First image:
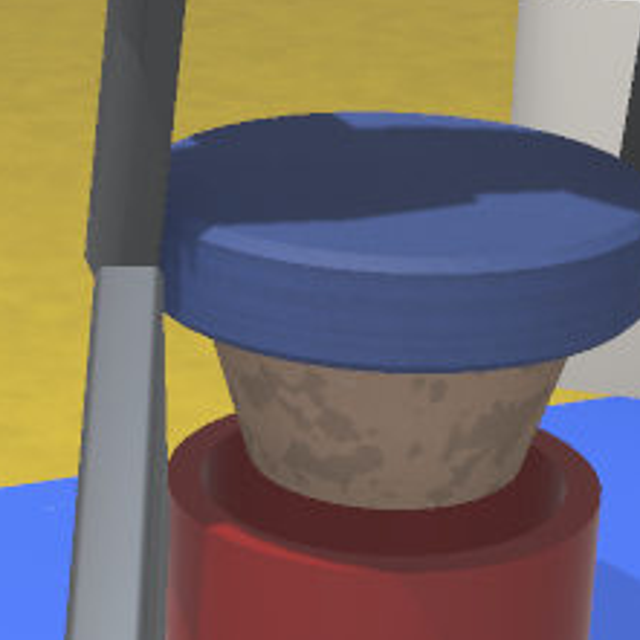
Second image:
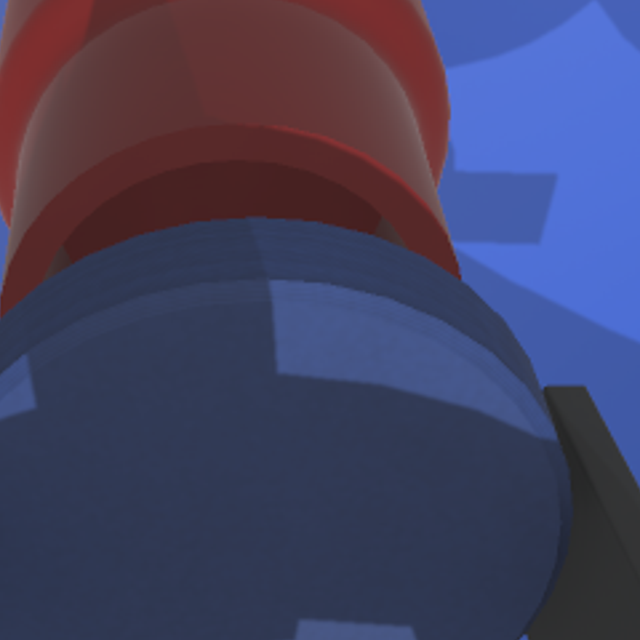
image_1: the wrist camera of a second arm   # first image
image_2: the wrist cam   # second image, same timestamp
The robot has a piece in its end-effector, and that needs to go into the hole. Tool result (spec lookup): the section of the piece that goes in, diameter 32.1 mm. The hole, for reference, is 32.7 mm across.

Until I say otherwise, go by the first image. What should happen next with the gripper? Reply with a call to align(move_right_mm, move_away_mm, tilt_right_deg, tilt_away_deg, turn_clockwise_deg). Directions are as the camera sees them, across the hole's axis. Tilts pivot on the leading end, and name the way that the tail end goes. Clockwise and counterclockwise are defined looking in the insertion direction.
align(0.0, 0.1, 0, 0, 0)
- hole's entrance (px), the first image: [382, 475]
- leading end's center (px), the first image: [384, 452]
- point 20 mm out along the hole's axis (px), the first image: [392, 264]
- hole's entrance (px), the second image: [226, 333]
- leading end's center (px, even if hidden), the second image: [227, 350]
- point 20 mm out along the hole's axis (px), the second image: [236, 484]
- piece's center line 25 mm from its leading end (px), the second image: [242, 551]
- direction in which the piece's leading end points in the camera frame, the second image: [0.09, -0.63, 0.78]
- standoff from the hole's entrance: 2 mm
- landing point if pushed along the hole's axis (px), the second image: [226, 334]
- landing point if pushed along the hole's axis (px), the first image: [383, 476]
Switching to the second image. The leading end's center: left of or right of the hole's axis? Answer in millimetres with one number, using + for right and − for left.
0
